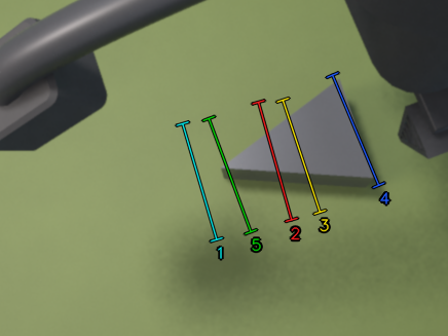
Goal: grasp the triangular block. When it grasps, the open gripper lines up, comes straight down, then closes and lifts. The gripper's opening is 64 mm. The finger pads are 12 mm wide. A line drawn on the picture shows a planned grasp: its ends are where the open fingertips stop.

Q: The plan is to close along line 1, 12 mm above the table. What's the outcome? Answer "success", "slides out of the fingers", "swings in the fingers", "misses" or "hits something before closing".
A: misses
